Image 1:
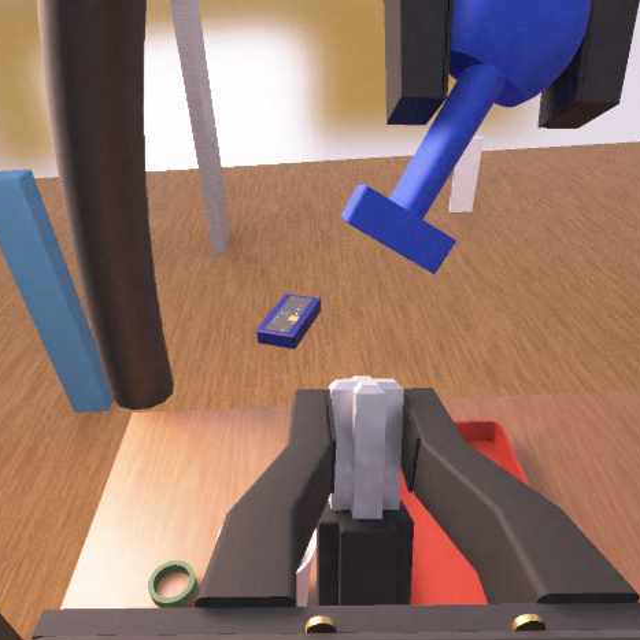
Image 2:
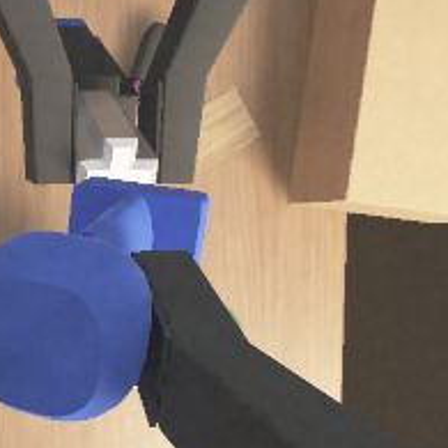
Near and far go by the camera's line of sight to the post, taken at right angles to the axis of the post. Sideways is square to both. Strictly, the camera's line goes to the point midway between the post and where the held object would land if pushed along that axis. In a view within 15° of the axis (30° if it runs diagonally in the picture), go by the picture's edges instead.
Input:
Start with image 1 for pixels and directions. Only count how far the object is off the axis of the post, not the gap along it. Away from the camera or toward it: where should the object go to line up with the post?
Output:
Away from it
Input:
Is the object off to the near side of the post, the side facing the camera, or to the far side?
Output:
near
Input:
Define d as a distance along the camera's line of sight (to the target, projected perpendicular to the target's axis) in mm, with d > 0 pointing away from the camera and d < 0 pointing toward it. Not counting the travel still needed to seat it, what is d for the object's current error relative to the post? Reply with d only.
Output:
-1.2
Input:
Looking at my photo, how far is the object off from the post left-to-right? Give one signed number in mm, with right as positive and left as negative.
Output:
+4.2 mm
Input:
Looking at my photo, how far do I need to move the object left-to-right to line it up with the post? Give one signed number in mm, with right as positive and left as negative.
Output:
-4.2 mm
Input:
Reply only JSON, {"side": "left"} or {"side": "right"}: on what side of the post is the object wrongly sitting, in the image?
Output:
{"side": "right"}
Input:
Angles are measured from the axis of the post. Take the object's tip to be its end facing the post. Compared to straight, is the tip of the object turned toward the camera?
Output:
No
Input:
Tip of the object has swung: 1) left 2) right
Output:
1
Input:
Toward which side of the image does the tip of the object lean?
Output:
Left
